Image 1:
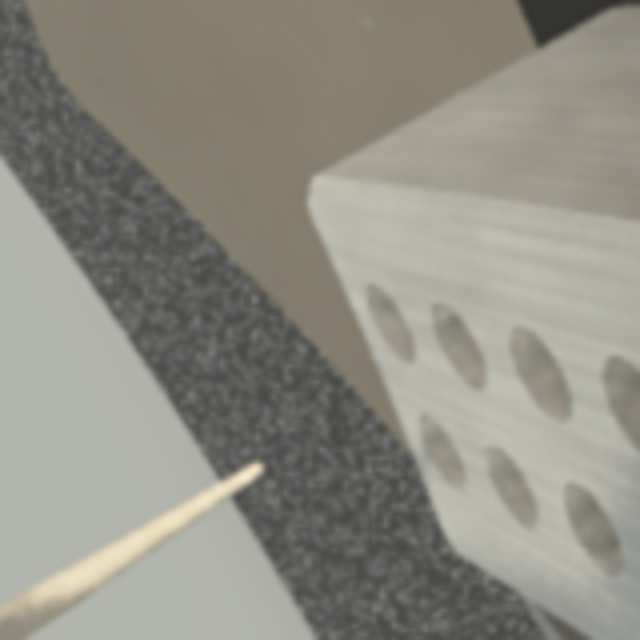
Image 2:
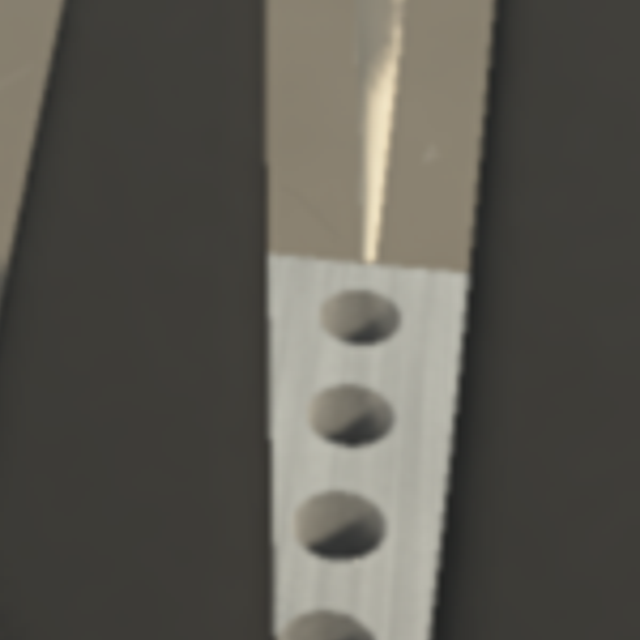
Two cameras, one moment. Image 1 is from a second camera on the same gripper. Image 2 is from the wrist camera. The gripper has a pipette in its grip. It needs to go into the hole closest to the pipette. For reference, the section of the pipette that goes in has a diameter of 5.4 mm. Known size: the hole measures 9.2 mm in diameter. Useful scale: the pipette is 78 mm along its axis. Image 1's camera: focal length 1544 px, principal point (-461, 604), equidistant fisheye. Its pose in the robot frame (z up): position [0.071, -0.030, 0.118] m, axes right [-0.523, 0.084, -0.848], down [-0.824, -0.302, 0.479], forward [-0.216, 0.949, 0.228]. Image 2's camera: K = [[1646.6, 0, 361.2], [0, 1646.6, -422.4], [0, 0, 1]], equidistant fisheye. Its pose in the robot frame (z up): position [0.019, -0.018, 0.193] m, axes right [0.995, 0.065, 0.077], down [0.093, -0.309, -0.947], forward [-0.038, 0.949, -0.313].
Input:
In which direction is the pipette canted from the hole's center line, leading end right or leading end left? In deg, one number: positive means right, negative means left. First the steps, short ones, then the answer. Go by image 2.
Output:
Leading end at (368, 258)
20 mm back along its center line: (375, 91)
If it were straight, that would be at (386, 92)
The difference has a component of 11.0 px left
At about 11.33 px/mm, that's 11.0 / 11.33 = 1.0 mm
Its back end leans asin(1.0 / 20) = 3° that way, so its leading end points right
Answer: 3

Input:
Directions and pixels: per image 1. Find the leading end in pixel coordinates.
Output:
(260, 467)

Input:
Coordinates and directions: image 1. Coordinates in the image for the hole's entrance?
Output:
(459, 347)

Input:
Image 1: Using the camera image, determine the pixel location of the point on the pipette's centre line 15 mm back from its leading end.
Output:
(124, 553)

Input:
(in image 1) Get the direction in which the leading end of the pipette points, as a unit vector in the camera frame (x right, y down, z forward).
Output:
[0.82, -0.52, -0.24]

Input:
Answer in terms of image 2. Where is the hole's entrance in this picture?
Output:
(350, 415)

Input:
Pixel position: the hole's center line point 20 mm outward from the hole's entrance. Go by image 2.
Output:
(365, 279)

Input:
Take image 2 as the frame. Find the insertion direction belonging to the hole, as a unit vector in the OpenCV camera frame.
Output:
[-0.08, 0.95, 0.31]

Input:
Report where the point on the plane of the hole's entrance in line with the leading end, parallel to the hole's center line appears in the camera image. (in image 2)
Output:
(350, 420)

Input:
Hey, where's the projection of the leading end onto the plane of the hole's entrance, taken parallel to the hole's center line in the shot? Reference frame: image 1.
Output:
(462, 347)

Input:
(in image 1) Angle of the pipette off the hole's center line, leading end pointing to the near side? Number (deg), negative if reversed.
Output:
1

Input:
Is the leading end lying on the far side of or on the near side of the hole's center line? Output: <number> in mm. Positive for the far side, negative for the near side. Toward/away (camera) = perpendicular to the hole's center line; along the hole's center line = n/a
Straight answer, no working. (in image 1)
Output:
-0.8
